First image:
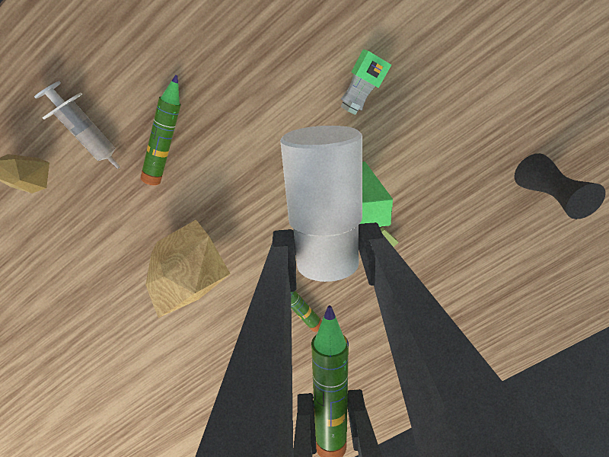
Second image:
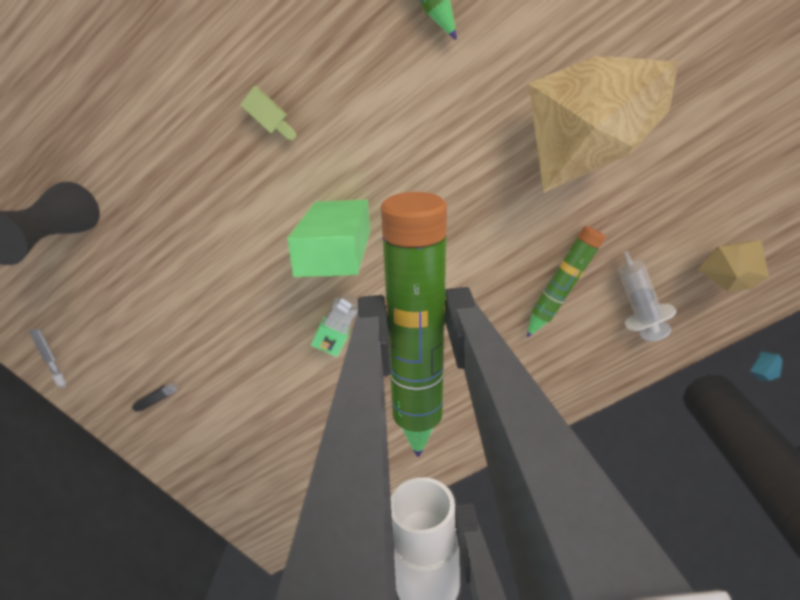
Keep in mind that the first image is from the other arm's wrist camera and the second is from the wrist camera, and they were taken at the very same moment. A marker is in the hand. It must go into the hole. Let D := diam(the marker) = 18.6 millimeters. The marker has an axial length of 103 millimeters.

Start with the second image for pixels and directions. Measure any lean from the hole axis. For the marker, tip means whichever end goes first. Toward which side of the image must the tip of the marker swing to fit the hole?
Right
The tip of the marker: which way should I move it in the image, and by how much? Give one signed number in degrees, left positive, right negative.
-2°
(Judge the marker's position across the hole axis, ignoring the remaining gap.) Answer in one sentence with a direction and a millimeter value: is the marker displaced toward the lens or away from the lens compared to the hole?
It is displaced 2.2 mm away from the lens.
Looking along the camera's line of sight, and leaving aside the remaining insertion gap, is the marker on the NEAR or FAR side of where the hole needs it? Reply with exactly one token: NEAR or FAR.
FAR
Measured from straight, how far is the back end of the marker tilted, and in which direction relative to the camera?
2°, toward the camera
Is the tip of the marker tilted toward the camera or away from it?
away
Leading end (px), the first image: (329, 306)
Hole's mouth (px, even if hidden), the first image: (327, 263)
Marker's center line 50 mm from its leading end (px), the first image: (330, 382)
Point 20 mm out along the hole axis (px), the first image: (329, 299)
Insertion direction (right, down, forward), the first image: [-0.07, -0.88, -0.47]
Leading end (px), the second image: (418, 455)
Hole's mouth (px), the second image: (421, 504)
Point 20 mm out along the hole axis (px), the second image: (419, 470)
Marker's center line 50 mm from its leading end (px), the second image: (416, 353)
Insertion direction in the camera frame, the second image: [0.07, 0.87, 0.49]
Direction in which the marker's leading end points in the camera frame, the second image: [0.03, 0.85, 0.52]
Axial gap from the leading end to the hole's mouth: 26.0 mm
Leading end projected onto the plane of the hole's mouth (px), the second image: (421, 499)
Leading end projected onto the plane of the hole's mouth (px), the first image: (327, 260)
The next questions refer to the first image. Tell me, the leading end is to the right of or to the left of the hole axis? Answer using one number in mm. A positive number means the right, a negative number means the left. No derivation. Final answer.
-0.2
